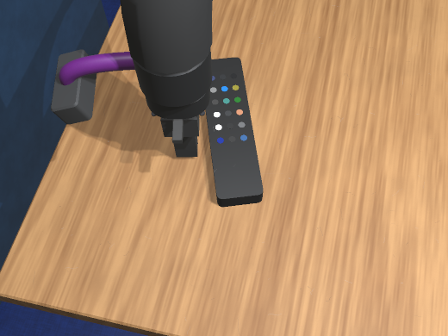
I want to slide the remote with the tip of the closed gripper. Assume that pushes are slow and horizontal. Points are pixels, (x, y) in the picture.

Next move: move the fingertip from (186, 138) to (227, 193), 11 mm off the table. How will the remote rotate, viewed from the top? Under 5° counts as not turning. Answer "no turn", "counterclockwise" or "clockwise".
counterclockwise
